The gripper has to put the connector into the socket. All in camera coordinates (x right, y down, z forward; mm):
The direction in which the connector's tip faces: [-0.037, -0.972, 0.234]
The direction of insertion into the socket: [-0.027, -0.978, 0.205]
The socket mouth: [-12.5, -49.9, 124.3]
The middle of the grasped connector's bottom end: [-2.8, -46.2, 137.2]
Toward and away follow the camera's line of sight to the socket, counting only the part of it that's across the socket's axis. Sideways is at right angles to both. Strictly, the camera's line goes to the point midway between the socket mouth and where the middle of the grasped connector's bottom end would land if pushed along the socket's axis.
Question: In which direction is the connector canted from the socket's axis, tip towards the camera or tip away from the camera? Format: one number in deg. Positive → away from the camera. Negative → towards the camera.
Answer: 2
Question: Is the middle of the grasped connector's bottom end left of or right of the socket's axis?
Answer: right
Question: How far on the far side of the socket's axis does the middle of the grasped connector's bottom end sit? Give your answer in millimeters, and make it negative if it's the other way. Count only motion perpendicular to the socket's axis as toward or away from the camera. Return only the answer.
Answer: 13
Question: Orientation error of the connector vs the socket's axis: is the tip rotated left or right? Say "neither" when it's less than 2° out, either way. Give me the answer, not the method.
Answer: neither
